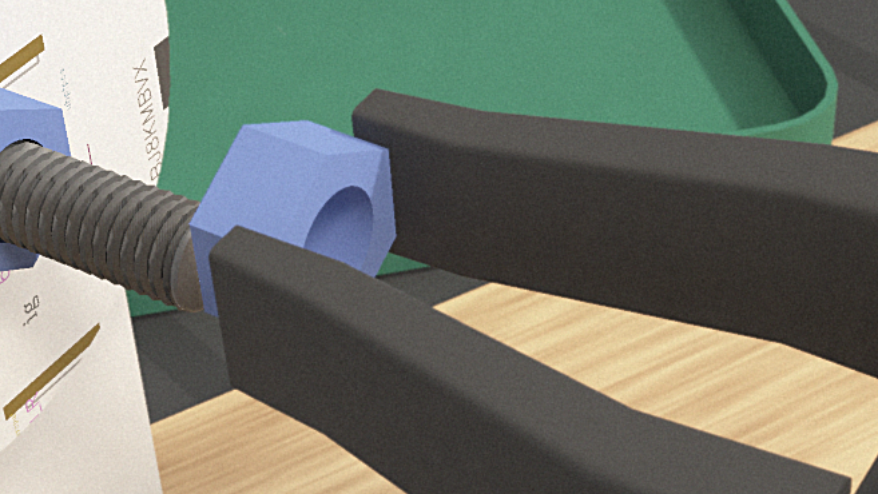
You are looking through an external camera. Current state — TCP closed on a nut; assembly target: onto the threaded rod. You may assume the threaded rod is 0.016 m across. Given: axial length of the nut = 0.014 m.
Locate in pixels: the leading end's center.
(254, 214)

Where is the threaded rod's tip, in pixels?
(208, 262)

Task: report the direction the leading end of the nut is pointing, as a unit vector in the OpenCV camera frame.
[-0.83, -0.34, 0.44]

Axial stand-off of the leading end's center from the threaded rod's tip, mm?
14.5 mm

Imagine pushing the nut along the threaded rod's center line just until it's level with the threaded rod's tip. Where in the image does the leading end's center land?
(168, 184)

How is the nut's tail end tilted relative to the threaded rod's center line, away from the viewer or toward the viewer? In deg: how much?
0.9° toward

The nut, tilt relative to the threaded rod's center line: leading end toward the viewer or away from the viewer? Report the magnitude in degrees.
0.9° away

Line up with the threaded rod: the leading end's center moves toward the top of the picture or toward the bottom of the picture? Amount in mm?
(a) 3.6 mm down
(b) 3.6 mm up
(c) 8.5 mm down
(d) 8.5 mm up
c

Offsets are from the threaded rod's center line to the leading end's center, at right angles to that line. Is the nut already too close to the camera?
Yes

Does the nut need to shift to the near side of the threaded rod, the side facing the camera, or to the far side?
far
